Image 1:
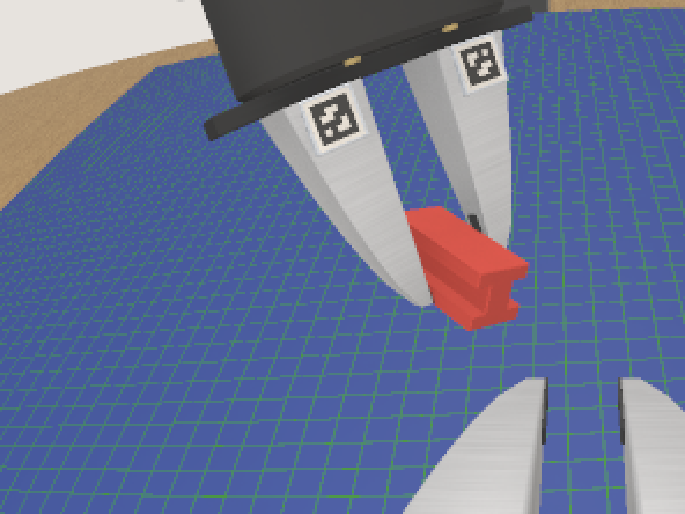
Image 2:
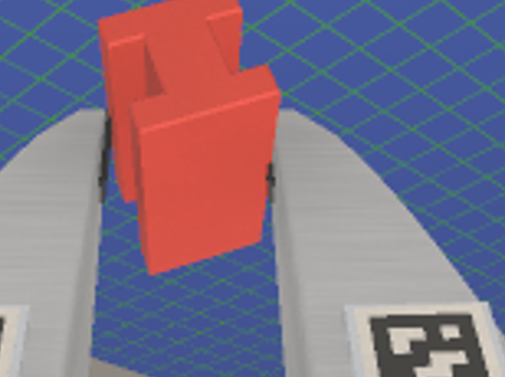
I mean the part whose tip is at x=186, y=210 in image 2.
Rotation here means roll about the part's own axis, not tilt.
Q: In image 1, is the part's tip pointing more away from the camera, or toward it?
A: Toward
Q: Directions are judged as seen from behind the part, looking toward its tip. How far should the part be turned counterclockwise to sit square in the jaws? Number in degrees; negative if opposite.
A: -19
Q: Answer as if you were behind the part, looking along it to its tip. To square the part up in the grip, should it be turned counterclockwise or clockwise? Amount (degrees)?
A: Clockwise, 19°
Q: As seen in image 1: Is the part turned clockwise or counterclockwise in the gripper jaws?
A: Clockwise
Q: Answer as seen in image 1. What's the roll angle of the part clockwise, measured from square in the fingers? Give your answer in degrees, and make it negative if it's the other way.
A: 19
